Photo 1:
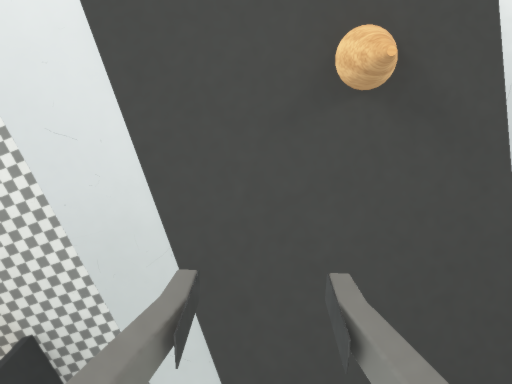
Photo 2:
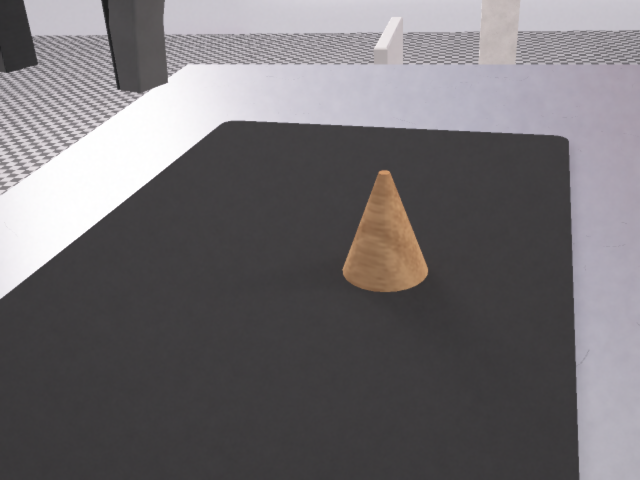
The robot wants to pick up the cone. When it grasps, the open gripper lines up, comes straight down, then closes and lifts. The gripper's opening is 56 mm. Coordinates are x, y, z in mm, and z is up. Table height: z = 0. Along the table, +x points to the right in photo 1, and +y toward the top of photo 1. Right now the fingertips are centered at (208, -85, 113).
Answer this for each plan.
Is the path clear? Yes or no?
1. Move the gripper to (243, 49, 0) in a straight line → No
